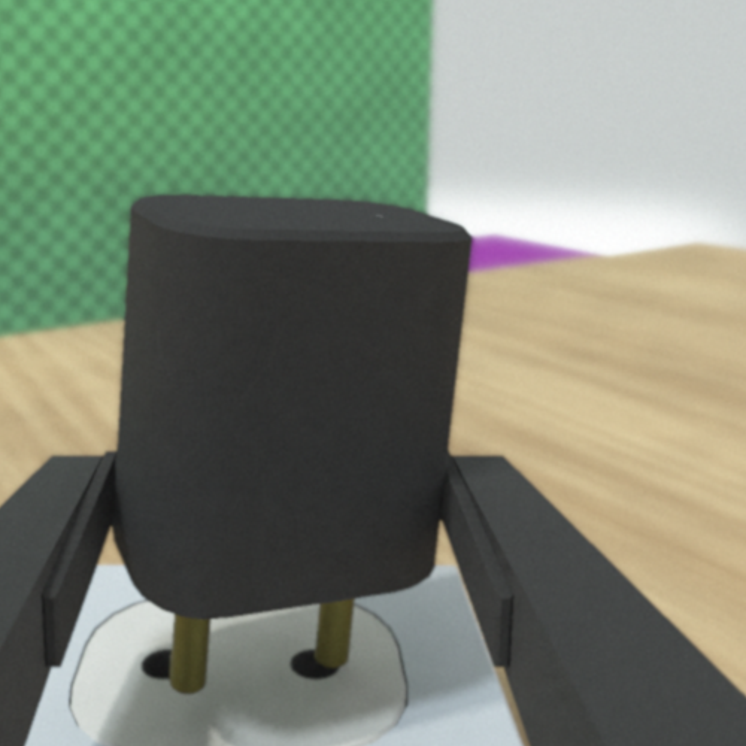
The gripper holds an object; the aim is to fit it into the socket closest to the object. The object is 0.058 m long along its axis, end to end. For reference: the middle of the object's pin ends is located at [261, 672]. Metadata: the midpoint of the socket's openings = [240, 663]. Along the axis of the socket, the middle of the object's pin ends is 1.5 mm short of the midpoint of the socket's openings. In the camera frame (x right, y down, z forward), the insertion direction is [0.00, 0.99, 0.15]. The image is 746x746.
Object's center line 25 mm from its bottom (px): [278, 481]
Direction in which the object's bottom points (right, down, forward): [-0.08, 0.98, 0.16]
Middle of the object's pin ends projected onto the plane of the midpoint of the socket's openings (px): [261, 683]
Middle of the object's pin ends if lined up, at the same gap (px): [240, 653]

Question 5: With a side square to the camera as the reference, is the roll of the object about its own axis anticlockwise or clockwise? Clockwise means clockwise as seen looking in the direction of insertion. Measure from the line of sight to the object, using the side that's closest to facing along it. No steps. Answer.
Anticlockwise

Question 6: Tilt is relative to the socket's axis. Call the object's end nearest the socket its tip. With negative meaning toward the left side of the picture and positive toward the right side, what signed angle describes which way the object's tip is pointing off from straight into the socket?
-5°

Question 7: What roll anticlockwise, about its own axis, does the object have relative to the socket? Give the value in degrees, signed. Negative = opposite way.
22

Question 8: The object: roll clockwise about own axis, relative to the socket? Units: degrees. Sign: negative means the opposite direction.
-22

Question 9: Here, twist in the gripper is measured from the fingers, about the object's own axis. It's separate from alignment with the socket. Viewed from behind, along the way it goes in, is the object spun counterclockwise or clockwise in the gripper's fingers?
counterclockwise

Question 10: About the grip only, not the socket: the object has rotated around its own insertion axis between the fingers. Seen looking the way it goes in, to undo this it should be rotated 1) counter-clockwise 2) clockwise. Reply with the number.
2

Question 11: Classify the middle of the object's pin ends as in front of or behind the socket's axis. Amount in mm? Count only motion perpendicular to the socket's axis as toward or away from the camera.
4 mm in front

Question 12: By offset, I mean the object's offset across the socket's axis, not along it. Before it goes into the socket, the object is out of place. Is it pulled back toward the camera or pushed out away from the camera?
Pulled back
